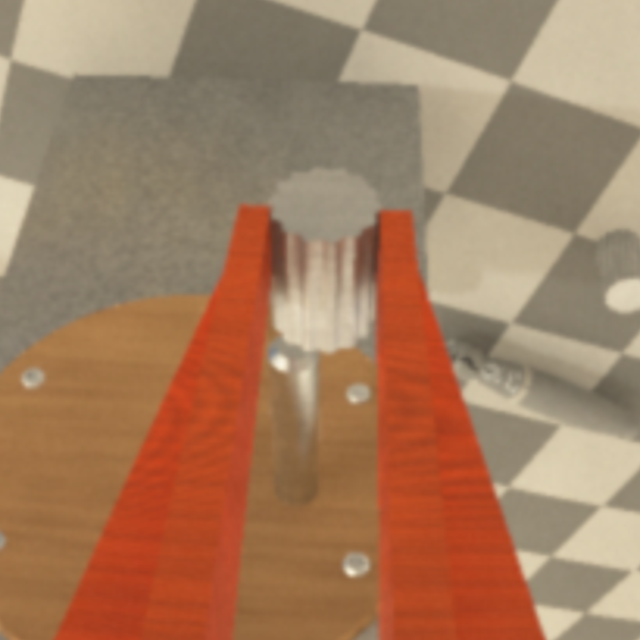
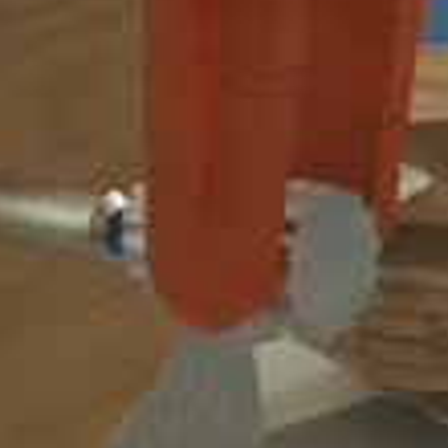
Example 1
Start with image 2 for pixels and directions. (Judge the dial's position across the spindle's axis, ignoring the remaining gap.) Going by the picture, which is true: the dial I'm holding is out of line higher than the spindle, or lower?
higher
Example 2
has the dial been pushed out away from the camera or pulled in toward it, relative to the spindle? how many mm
pulled in toward the camera, 5 mm
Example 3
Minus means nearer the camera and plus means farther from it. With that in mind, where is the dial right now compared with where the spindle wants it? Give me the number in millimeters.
-5 mm
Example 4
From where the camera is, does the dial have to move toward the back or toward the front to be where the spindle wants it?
back
